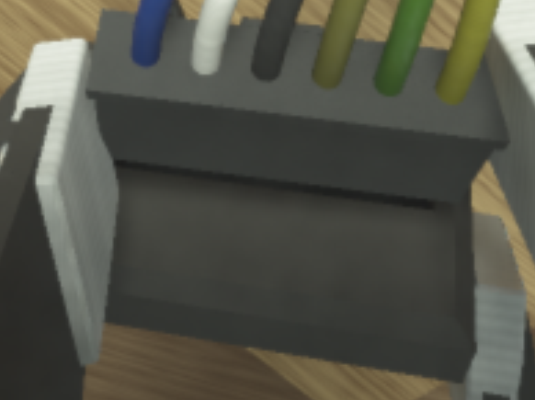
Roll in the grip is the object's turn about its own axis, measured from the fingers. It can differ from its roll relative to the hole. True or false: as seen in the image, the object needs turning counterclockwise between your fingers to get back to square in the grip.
True
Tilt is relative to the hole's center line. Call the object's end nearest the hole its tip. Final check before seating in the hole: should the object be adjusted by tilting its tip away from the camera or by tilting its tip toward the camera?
It should be adjusted by tilting its tip 2° toward the camera.
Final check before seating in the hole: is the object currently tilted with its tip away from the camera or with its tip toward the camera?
It is tilted with its tip 2° away from the camera.
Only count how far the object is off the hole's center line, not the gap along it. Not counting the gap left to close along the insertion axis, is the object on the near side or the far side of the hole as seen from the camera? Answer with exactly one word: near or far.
near
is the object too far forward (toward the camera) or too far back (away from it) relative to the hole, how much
too far forward, 4 mm
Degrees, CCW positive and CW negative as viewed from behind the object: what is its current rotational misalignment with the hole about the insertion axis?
3°
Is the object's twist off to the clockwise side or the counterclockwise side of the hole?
counterclockwise
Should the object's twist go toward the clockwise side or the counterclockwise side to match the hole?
clockwise
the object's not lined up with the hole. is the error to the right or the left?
to the right
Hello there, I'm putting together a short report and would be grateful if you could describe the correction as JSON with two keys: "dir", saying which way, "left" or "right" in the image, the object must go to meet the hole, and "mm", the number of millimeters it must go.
{"dir": "left", "mm": 1}
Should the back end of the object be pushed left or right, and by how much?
Left, 7°
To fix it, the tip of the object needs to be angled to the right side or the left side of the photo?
It needs to be angled to the right side.
